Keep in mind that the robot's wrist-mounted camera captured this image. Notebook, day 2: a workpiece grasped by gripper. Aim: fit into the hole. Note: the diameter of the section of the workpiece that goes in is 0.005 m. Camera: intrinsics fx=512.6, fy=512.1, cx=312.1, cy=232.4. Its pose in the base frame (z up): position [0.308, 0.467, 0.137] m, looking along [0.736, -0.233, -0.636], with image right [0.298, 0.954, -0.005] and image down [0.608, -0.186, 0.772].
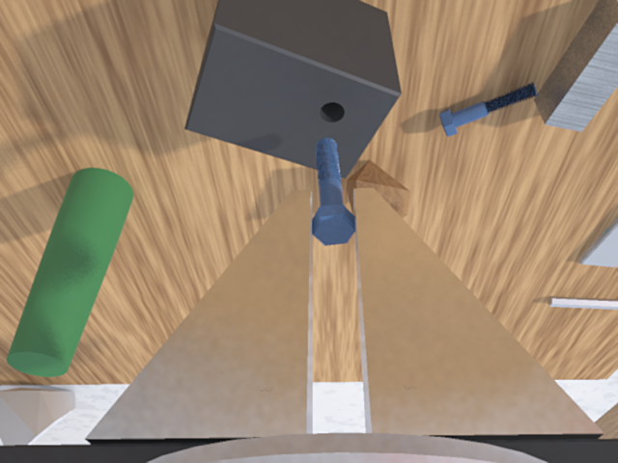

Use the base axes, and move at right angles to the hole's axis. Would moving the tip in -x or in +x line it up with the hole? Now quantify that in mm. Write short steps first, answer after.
Move right ≈ 1.5 mm, along [0.26, 0.97, 0.00]
Move away from the camera ≈ -3.6 mm, along [0.97, -0.26, 0.00]
x: 1.5 × 0.26 + -3.6 × 0.97 = -3.1 mm
Final answer: -x, 3.1 mm

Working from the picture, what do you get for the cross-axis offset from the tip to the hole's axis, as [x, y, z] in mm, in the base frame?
[-3.0, 2.4, 0.0]

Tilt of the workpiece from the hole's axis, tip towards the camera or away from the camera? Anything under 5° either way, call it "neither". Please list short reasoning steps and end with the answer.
If it were straight, the workpiece would be seen about 41° from end-on
It's seen about 34° from end-on
Its rear end leans 41 - 34 = 7° towards the camera, so its tip points away from the camera
Final answer: away

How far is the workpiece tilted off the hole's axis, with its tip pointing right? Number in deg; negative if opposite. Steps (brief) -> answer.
Tip at [326, 146]
20 mm back along its center line: [331, 202]
If it were straight, that would be at [327, 210]
The difference has a component of 4.2 px right
At about 4.9 px/mm, that's 4.2 / 4.9 = 0.9 mm
Its rear end leans asin(0.9 / 20) = 3° that way, so its tip points left
Final answer: -3

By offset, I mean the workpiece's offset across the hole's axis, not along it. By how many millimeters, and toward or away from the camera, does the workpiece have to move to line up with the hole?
3.6 mm toward the camera.

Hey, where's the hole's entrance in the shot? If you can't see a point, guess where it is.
[332, 112]

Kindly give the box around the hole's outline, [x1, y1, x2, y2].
[319, 102, 344, 122]

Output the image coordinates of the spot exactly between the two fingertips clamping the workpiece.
[332, 200]

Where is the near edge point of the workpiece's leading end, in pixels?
[326, 137]

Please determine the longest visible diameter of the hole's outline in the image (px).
25 px

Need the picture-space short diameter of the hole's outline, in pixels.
20 px

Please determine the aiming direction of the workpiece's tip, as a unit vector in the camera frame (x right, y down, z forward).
[-0.03, -0.69, 0.72]

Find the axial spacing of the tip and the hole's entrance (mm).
7.8 mm

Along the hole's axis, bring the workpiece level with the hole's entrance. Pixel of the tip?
[325, 124]
